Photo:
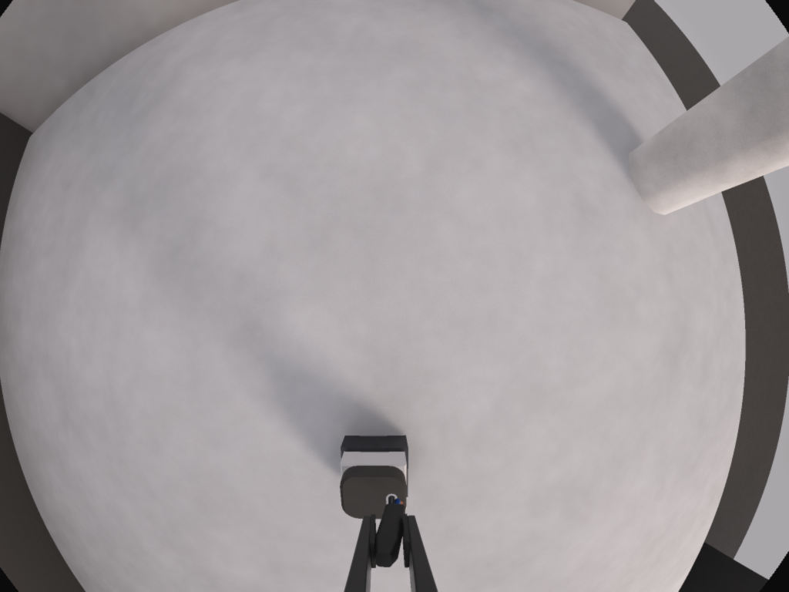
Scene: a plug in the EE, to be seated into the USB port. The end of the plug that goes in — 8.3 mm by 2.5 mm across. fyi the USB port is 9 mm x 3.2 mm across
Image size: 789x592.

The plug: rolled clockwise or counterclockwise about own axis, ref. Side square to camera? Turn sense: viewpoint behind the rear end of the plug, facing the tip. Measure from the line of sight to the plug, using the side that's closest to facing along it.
Counterclockwise

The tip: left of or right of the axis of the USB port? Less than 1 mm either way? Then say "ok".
Right

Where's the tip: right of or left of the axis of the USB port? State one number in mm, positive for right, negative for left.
+2.6

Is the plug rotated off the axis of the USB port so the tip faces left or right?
Right

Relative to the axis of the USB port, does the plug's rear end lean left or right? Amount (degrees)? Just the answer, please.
10° left

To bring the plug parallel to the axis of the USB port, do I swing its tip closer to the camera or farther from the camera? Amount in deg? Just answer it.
0°

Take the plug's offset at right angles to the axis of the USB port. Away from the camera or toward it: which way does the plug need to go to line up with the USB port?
away

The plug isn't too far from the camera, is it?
No, it isn't.
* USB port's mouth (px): (391, 502)
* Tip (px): (397, 505)
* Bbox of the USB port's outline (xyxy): [388, 495, 395, 509]
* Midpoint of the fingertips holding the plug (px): (389, 527)
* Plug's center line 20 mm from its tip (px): (390, 532)
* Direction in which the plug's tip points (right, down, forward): [0.16, 0.09, 0.98]
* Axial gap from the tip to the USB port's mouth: 9.7 mm
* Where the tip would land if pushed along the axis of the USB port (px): (396, 494)
